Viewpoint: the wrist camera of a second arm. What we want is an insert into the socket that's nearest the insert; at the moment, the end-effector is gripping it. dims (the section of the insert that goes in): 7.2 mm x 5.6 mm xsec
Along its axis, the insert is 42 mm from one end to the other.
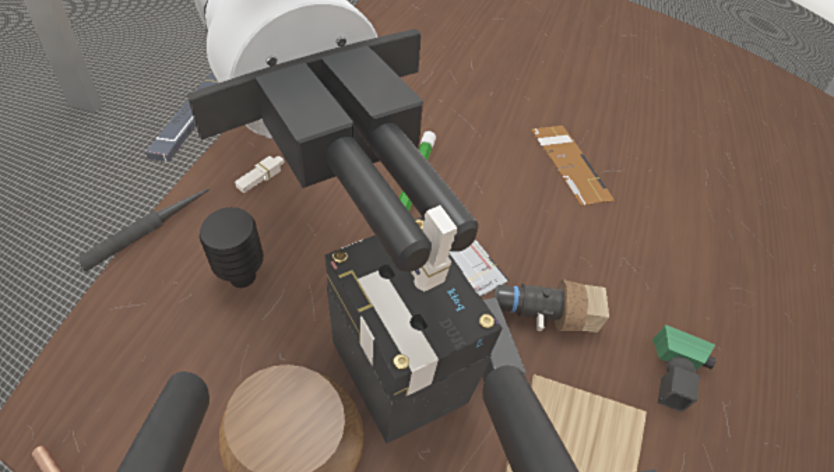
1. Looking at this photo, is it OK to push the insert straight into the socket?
Not yet. Swing the insert's top 3.7° left and 4.6° to the far side, pivoting on its tip. Twist it 2.3° clockwise, as seen from its top. Move the insert 1.0 mm right and 2.6 mm to the near side. Then slide it straight in.

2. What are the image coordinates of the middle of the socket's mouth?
[419, 322]

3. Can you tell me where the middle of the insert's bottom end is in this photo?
[423, 282]

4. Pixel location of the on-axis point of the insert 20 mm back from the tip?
[431, 255]

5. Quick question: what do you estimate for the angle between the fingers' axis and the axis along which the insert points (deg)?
95.9

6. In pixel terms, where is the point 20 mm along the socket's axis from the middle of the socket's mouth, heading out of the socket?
[423, 297]

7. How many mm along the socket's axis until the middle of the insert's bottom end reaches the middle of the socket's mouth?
26.6 mm

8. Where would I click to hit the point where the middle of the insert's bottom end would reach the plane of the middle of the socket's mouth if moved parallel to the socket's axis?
[417, 316]
